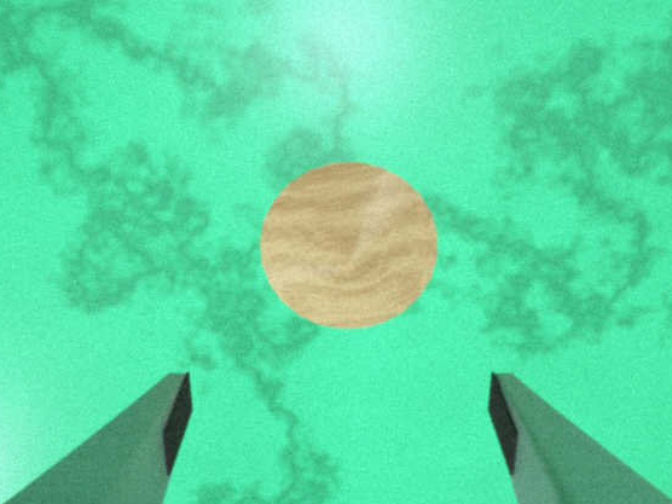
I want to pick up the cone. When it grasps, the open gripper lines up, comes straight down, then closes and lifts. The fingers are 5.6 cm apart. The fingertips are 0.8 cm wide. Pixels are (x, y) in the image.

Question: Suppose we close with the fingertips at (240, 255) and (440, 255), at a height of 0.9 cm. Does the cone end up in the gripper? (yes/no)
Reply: no
